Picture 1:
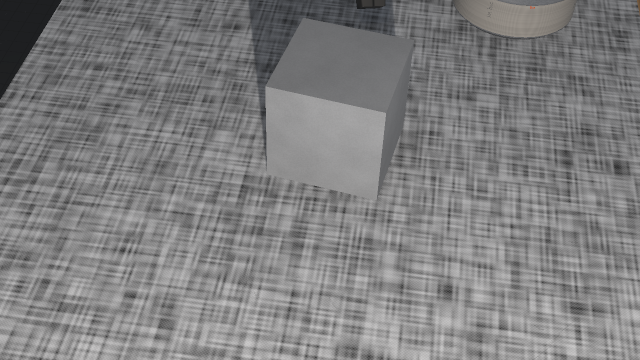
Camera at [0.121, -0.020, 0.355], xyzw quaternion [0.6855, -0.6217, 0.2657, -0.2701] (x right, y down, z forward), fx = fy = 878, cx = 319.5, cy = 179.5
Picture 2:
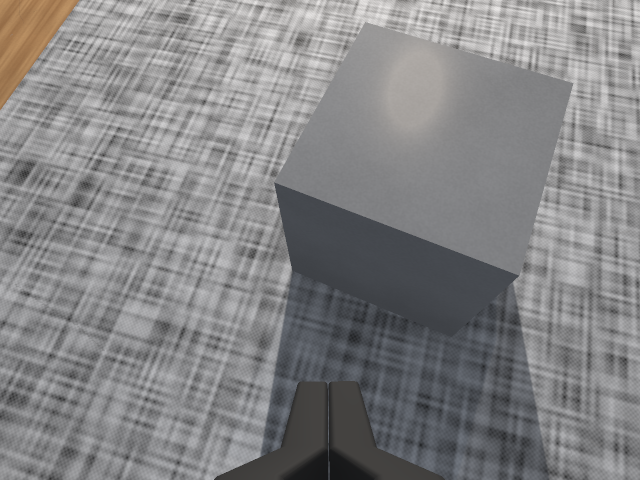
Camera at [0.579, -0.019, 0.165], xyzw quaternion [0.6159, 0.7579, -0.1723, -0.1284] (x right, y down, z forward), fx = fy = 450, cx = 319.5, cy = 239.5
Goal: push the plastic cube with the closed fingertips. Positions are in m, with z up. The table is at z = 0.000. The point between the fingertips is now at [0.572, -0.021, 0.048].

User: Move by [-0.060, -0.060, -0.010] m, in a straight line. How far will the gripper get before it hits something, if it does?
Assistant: All the way

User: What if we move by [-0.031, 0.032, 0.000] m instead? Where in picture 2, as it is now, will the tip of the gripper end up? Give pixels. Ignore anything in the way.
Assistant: [471, 321]

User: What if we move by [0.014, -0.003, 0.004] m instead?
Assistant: [301, 477]

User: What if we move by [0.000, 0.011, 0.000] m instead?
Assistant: [374, 427]
